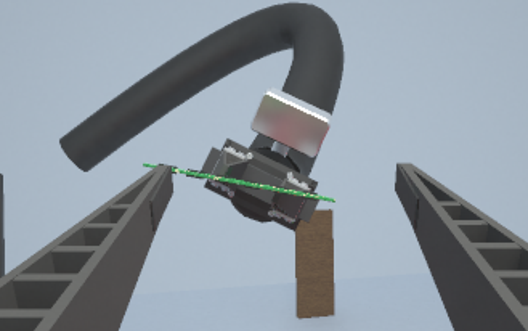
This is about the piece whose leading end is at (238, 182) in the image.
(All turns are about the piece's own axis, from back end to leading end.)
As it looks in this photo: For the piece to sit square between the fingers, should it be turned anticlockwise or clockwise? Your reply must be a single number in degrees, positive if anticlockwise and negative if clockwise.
-15
